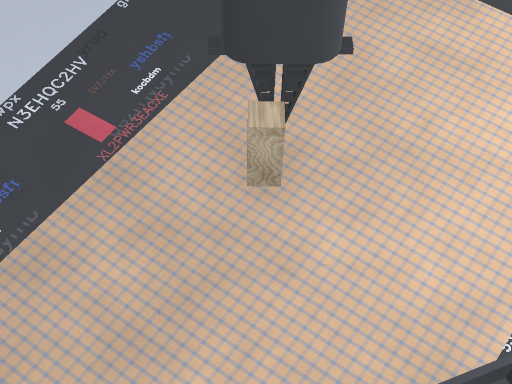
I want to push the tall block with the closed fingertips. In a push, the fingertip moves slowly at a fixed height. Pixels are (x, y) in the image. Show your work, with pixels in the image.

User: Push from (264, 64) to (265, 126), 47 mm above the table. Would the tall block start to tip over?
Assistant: Center of mass: (265, 145)
The push is 47 mm up, and the edge of the base is 11 mm past the center of mass.
Tipping takes table friction over about 0.2, and most tables have more.
Answer: Yes.
